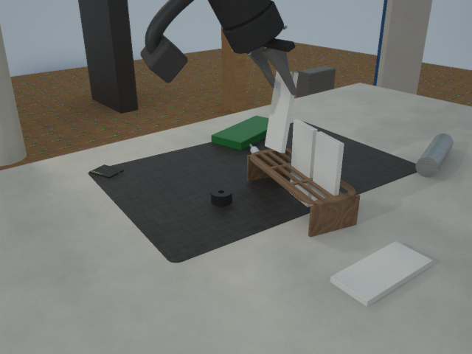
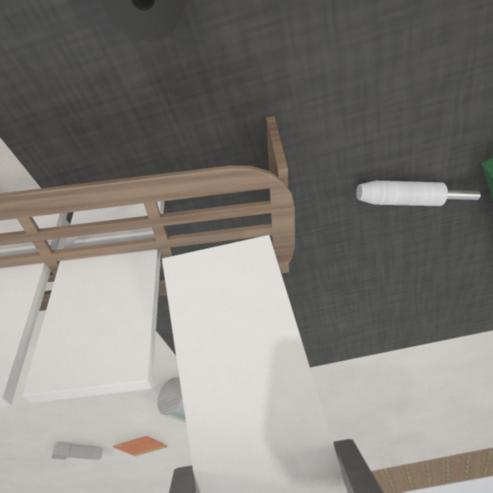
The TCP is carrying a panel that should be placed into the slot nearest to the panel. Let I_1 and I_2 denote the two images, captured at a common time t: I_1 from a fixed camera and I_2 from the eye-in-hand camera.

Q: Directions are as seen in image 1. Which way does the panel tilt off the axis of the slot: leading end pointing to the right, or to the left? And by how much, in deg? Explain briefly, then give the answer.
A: Leading end at x=274, y=149
50 mm back along its center line: x=282, y=103
If it were straight, that would be at x=276, y=104
The difference has a component of 6.0 px to the right
At about 0.97 px/mm, that's 6.0 / 0.97 = 6.2 mm
Its tail end leans asin(6.2 / 50) = 7° that way, so its leading end points to the left
Answer: Left, 7°

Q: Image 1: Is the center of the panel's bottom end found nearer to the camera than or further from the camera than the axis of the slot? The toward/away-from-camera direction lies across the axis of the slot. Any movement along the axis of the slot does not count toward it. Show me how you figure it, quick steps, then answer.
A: Image 1: leading end at x=274, y=149, slot at x=273, y=158
Image 2: leading end at x=216, y=250, slot at x=218, y=226
Let g be the gap along the axis, d the offset away from image 1's camera, and s the offset to the right in image 1
s ≈ 0.6 mm
In image 1 it looks 9.8 mm out along the axis: 0.92 g + 0.39 d = 9.8
In image 2 it looks -1.0 mm across the axis (right is positive): 0.91 d - 0.42 s = -1.0
Solving: g = 11.0 mm, d = -0.8 mm
Answer: Nearer

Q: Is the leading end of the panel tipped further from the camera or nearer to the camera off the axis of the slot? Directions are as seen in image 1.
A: Nearer

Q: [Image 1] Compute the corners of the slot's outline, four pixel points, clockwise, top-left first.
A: x=262, y=153, x=268, y=152, x=284, y=164, x=279, y=165

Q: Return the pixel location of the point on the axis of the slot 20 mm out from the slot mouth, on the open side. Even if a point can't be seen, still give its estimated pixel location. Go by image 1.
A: x=274, y=141

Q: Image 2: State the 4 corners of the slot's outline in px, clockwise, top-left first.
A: x=163, y=226, x=271, y=212, x=272, y=227, x=167, y=240

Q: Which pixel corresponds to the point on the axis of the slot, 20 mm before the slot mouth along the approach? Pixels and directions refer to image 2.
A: x=221, y=270

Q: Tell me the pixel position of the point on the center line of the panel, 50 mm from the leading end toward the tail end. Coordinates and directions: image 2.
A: x=252, y=406

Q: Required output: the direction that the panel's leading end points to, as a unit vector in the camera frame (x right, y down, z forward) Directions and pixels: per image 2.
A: [-0.23, -0.83, 0.50]

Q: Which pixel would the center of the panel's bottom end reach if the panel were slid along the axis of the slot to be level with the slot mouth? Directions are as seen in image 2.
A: x=215, y=227

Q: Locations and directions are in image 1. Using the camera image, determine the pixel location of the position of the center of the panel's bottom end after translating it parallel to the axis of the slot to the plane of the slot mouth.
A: x=274, y=158
